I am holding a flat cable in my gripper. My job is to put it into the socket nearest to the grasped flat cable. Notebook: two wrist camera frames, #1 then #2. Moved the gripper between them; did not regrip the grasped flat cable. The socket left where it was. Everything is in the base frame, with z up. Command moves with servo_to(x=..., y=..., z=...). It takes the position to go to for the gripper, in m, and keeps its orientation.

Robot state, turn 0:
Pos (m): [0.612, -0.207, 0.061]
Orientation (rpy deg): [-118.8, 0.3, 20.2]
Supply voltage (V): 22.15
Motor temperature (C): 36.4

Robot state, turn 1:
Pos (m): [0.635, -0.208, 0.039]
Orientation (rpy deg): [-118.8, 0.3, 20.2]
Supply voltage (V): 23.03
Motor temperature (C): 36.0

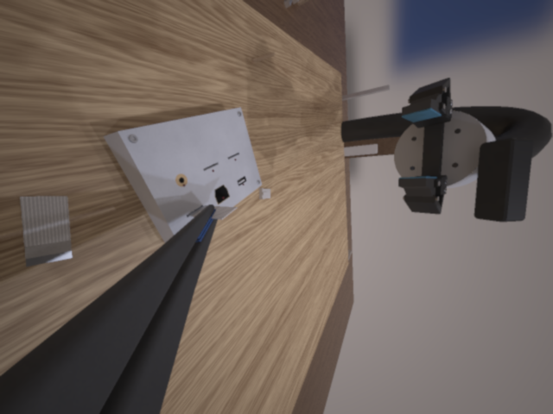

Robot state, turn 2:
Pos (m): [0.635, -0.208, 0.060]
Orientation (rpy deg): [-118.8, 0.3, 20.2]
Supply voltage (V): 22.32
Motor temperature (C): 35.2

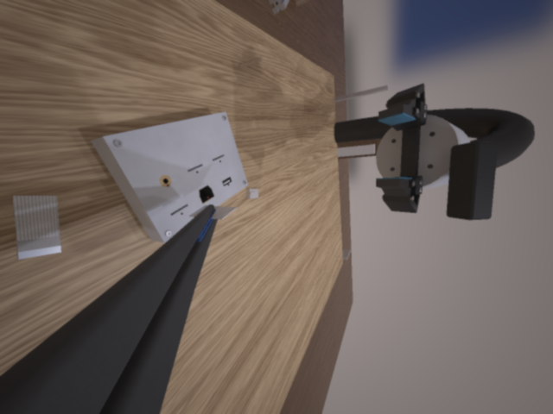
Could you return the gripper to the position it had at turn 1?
servo_to(x=0.635, y=-0.208, z=0.039)
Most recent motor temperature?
35.2 C
